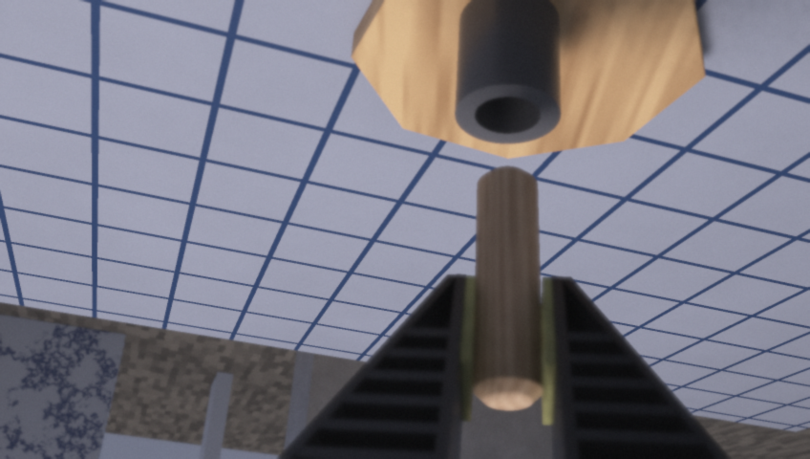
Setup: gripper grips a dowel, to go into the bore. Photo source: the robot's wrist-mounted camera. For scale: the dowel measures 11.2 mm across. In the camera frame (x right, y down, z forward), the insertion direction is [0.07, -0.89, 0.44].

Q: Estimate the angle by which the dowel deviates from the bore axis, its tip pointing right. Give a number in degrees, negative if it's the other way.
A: -1
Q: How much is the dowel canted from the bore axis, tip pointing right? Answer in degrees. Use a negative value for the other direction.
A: -1
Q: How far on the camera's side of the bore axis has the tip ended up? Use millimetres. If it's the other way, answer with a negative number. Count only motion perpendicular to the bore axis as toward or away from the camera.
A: +5.5
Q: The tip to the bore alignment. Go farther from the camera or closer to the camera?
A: Farther
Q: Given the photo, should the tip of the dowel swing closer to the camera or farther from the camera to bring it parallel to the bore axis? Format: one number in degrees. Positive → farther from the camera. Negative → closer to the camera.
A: -6
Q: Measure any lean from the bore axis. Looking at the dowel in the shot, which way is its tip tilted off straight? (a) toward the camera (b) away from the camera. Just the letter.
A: b
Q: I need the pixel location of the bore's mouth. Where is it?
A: [507, 115]
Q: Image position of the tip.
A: [507, 178]
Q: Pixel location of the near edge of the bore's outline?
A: [507, 96]
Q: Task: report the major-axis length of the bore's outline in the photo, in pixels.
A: 66
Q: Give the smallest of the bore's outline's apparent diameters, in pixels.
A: 37
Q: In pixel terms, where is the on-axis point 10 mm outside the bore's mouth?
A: [506, 158]
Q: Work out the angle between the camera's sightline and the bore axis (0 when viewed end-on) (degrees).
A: 56
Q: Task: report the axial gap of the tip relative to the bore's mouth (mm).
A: 17.6
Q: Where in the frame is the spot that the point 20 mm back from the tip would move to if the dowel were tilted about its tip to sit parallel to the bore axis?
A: [505, 277]
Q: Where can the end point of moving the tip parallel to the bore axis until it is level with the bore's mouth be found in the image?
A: [508, 99]
